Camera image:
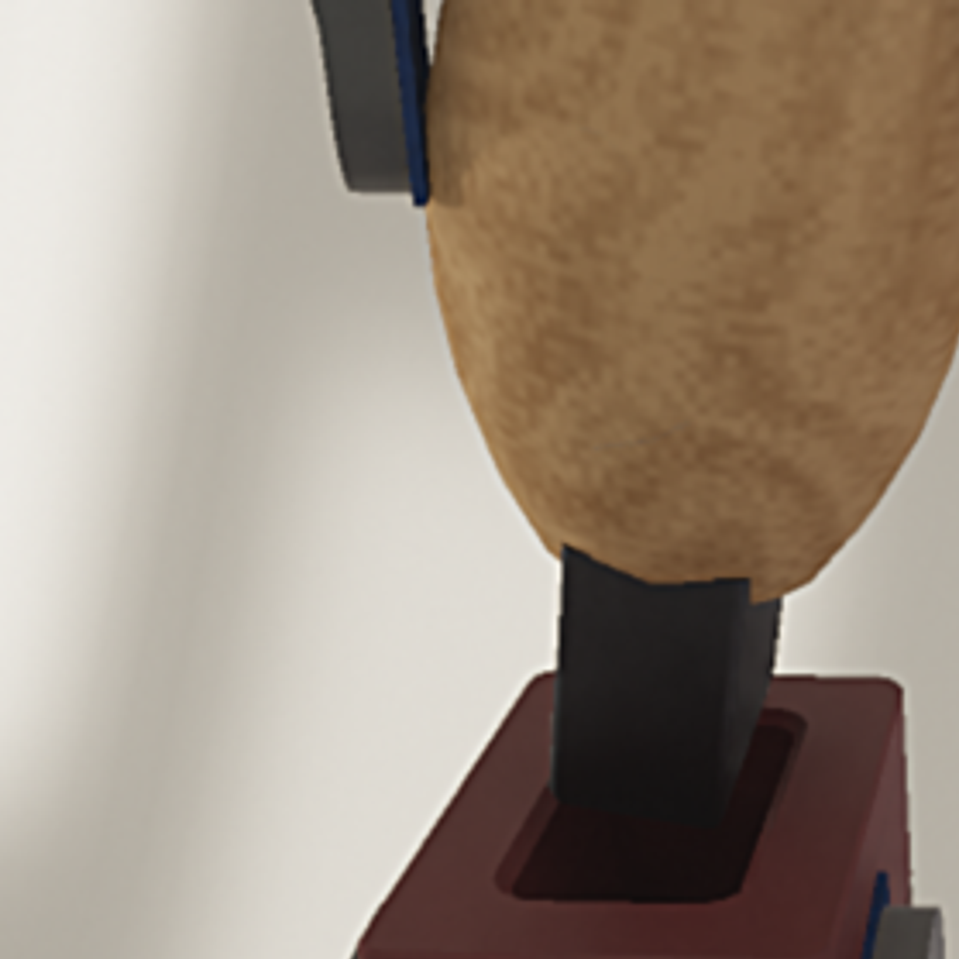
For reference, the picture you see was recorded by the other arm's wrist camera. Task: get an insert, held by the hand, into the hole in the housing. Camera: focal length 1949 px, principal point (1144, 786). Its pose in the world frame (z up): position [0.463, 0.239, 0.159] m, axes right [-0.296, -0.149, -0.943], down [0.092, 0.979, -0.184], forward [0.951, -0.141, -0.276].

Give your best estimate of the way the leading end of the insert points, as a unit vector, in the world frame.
[0.63, 0.77, -0.10]

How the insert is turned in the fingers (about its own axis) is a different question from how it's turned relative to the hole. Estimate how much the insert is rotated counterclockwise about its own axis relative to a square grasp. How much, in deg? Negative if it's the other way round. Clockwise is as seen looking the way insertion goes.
-15

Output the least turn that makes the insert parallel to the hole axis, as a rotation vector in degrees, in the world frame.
[-7, 7, 4]

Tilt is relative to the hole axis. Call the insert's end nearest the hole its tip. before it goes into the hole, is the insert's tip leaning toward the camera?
no

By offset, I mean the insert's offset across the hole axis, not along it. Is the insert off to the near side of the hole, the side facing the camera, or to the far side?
far

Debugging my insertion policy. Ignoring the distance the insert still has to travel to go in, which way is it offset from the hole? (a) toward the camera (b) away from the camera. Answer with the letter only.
b

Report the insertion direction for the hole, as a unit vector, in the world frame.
[0.55, 0.79, -0.28]
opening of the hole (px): (662, 795)
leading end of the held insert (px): (669, 735)
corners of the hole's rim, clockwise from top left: (602, 709), (799, 714), (732, 896), (499, 891)
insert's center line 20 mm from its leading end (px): (691, 479)
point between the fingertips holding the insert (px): (723, 191)
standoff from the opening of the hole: 2 mm
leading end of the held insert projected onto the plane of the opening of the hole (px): (671, 755)
